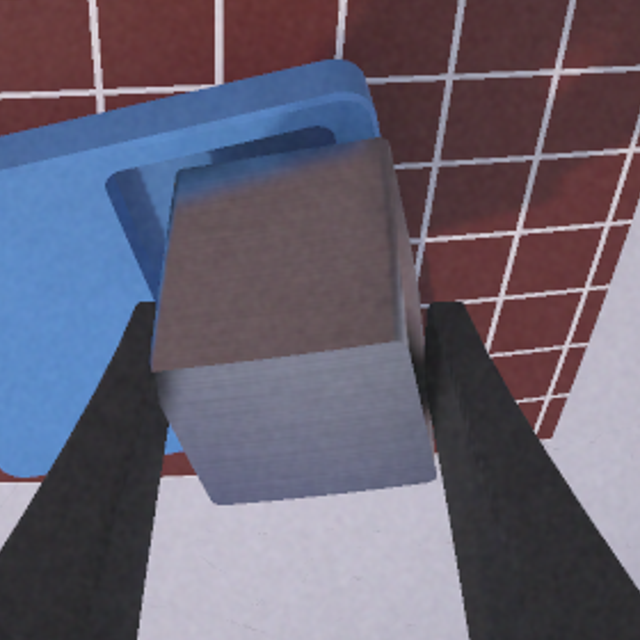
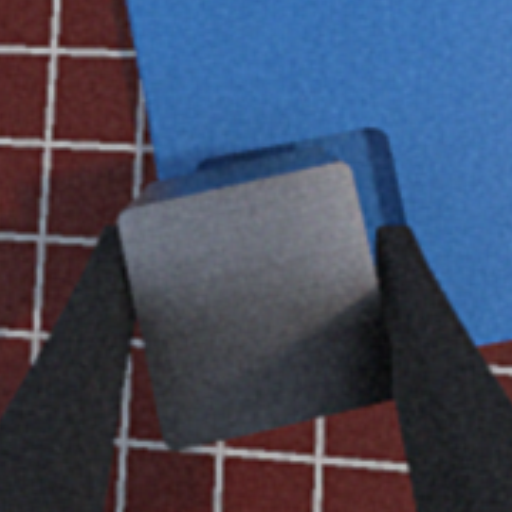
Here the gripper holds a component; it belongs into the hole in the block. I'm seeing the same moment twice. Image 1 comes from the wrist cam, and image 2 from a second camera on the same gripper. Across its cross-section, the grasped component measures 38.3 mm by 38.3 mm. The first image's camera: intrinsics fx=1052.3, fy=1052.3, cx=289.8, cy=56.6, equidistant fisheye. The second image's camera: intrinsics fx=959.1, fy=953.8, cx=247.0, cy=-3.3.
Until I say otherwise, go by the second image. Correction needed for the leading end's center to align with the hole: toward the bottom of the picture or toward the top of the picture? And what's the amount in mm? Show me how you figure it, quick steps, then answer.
Leading end at (253, 255), hole at (307, 242)
Gap along the axis ≈ 3.8 mm
Pushed straight in, it lands at (255, 252)
Its miss has a component of 11.3 px toward the bottom of the picture
Scale that way ≈ 4.86 px/mm
Offset = 11.3 / 4.86 = 2.3 mm
So: 2.3 mm up

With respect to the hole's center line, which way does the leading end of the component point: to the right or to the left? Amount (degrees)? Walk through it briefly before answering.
Leading end at (253, 255)
30 mm back along its center line: (256, 285)
If it were straight, that would be at (233, 282)
The difference has a component of 23.4 px to the right
At about 5.67 px/mm, that's 23.4 / 5.67 = 4.1 mm
Its rear end leans asin(4.1 / 30) = 8° that way, so its leading end points to the left
So: 8° left

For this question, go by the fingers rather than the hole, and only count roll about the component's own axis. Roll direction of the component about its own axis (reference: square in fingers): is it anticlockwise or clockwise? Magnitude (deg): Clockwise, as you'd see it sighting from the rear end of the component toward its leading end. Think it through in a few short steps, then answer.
Across its leading end, its midline runs from (162, 276) to (344, 235)
Square in the fingers, that would run from (160, 255) to (346, 255)
So it's rolled about 12° anticlockwise
So: 12° anticlockwise

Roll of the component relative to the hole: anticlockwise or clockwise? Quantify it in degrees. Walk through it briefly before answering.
Across its leading end, its midline runs from (162, 276) to (344, 235)
Matched to the hole, that would run from (162, 274) to (344, 237)
So it's rolled about 1° anticlockwise
So: 1° anticlockwise
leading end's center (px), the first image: (301, 231)
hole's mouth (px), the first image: (241, 230)
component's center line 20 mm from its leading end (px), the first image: (301, 312)
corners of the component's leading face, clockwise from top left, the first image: (172, 170), (387, 135), (418, 284), (227, 312)
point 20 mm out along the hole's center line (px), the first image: (252, 311)
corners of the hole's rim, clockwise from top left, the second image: (191, 161), (385, 123), (429, 327), (228, 361)
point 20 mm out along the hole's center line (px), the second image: (300, 257)
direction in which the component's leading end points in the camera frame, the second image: [-0.01, 0.10, 1.00]
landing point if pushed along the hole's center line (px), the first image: (298, 217)

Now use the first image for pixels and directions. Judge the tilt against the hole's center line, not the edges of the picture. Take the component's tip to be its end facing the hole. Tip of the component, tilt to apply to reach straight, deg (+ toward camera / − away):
2°

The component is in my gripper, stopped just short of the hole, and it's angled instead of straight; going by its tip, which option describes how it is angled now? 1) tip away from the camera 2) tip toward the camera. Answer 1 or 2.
1
